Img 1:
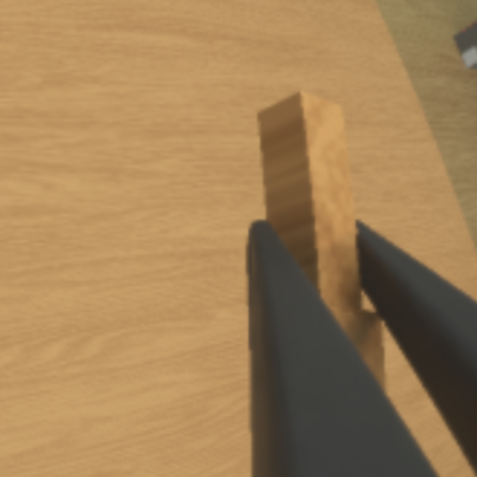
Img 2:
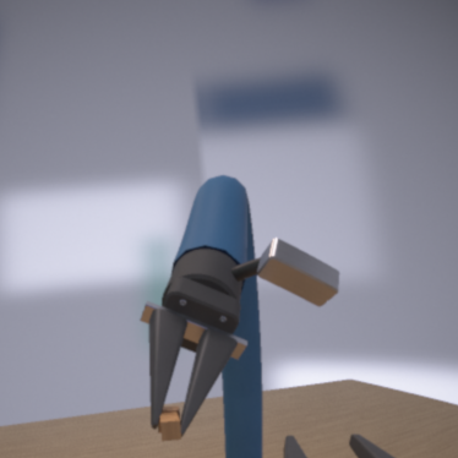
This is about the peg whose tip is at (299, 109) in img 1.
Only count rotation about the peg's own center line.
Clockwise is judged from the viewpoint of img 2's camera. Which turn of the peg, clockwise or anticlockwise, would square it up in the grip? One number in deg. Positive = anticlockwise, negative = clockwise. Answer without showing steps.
-25
